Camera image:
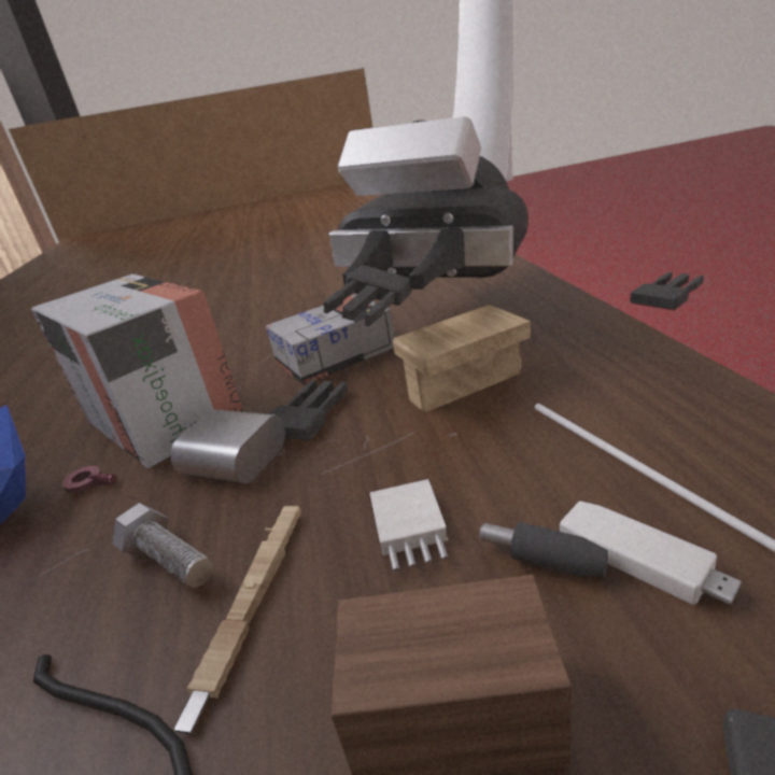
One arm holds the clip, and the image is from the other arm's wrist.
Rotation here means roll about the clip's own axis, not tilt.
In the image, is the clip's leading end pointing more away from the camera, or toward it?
toward
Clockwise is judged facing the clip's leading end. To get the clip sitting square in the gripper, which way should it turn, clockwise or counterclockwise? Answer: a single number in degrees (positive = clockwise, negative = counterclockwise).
-15
